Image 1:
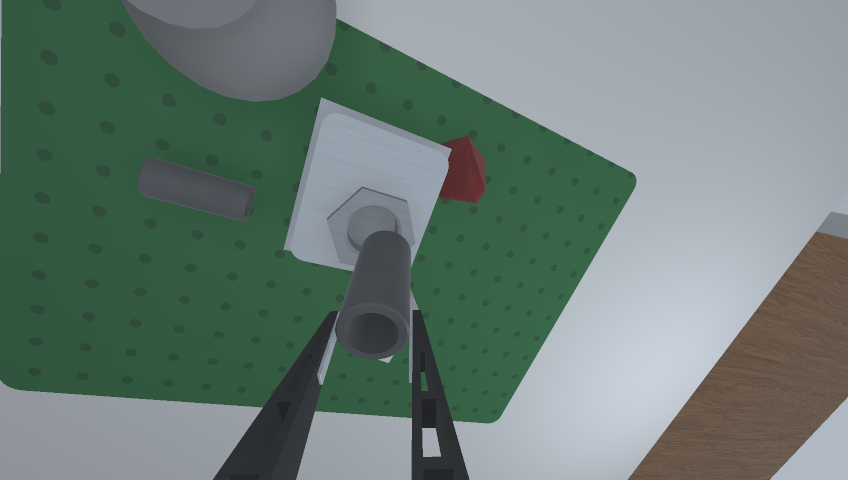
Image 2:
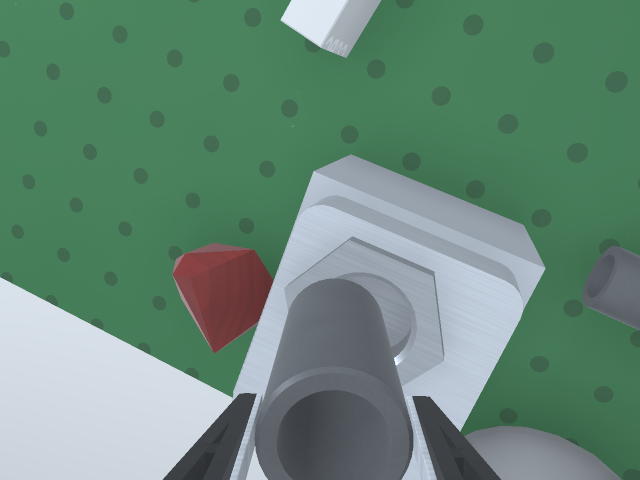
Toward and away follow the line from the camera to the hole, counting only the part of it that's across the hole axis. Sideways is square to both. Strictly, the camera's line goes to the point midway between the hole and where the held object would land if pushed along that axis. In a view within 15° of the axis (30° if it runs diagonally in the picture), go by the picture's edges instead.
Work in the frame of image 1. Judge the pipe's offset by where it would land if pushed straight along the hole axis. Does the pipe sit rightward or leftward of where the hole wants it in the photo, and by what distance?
Rightward, 3.9 mm
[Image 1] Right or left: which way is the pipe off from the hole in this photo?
It's off to the right.
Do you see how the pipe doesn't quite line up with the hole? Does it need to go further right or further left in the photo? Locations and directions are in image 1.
It needs to go further left.
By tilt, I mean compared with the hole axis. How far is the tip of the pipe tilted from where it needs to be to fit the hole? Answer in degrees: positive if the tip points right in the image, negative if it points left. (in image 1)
+13°
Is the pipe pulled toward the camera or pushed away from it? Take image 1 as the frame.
pushed
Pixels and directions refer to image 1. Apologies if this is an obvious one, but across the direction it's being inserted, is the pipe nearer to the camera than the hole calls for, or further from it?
further
